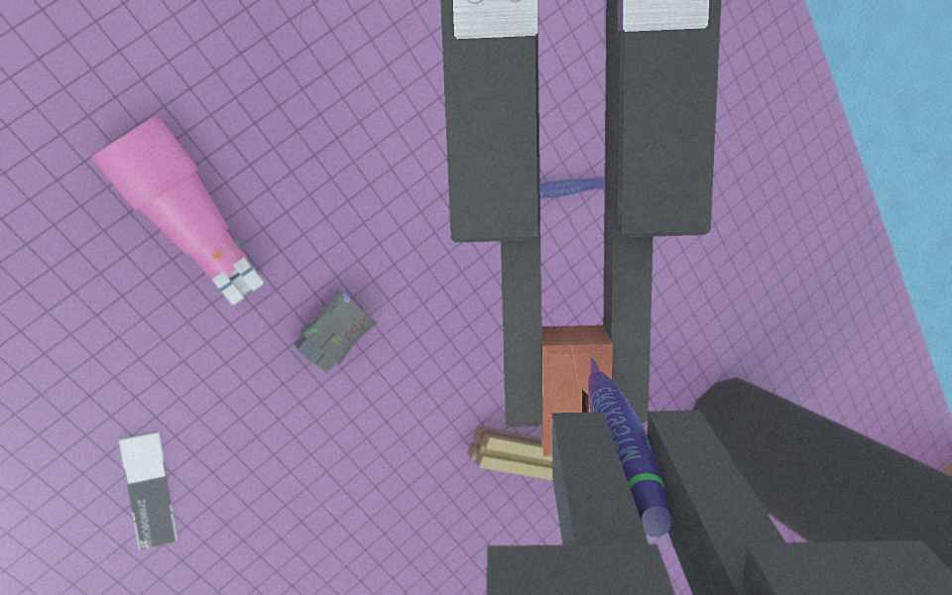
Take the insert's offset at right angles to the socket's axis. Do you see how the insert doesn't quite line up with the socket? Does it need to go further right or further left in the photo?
It needs to go further left.

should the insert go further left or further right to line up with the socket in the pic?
further left

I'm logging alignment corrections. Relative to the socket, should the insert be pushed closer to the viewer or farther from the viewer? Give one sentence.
It should be pushed farther from the viewer.

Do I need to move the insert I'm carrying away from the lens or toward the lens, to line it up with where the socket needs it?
I need to move it away from the lens.

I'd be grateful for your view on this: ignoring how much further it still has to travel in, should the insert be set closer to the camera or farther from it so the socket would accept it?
farther
